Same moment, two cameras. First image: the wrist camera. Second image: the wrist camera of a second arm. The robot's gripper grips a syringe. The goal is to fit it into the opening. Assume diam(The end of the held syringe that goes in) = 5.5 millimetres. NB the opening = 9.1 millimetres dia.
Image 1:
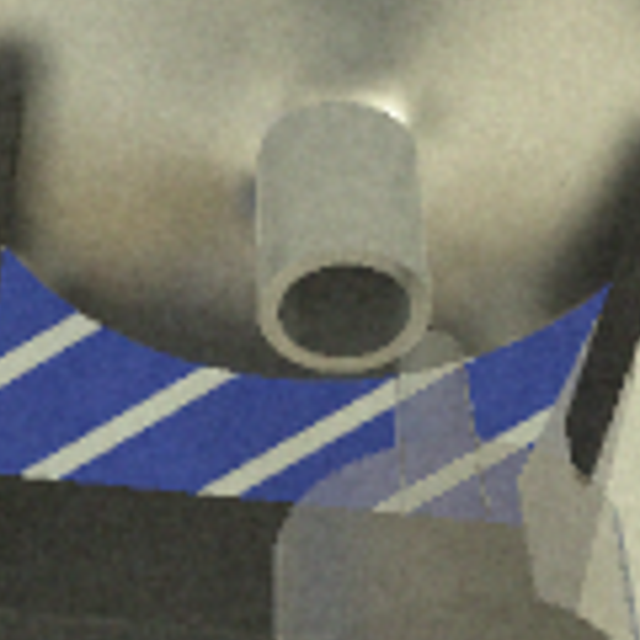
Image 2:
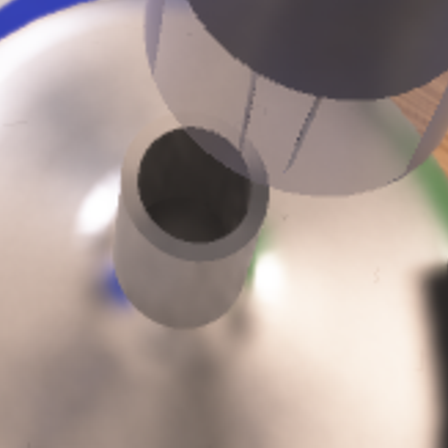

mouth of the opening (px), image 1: (344,311)
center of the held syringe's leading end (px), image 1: (429,354)
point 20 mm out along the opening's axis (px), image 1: (355,540)
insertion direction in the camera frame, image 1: [-0.04, -0.66, 0.75]
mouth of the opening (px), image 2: (194,183)
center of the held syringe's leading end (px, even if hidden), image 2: (267,147)
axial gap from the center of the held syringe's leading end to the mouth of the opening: 4 mm
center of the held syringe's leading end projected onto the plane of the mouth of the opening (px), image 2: (261,170)
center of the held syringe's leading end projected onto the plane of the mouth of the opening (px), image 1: (425,310)
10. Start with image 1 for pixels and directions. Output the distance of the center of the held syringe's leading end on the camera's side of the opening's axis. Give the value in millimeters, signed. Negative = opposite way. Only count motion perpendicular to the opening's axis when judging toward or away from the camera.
0
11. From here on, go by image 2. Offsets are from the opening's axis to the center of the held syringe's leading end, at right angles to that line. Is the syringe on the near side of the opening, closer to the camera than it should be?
No
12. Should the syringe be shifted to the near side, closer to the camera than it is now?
Yes
